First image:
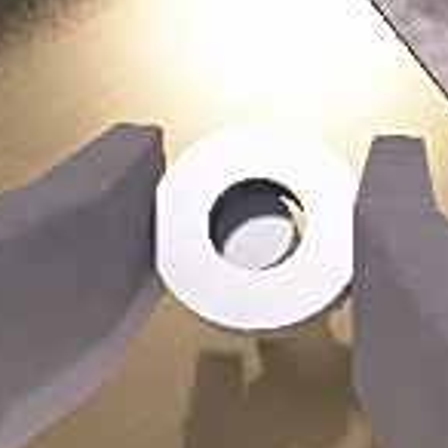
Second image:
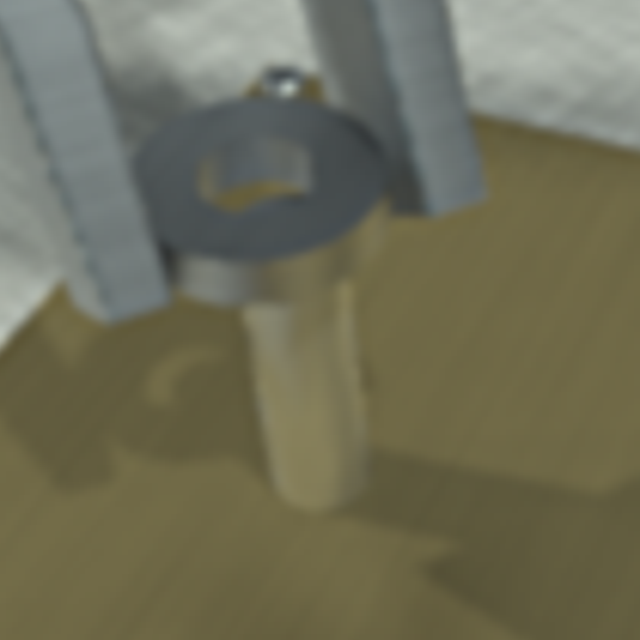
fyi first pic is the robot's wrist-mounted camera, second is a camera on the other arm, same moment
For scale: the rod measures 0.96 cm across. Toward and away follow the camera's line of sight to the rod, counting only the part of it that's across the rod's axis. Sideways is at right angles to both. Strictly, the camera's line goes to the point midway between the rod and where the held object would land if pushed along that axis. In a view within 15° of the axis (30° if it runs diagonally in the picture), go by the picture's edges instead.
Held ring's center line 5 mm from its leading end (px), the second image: (255, 173)
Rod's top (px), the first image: (248, 226)
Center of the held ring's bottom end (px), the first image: (263, 238)
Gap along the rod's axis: 0.7 mm
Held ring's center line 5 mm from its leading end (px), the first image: (256, 223)
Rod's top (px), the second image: (286, 227)
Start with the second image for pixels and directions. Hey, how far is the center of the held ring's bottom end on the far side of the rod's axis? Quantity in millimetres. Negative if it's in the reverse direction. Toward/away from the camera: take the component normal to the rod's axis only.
0.7
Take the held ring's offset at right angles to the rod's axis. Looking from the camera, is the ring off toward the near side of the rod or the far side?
Far side
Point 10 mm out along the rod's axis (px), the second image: (274, 132)
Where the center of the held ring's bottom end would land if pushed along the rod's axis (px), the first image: (264, 239)
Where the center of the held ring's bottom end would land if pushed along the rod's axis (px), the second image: (261, 225)
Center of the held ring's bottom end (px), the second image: (260, 219)
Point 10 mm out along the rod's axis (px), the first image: (234, 200)
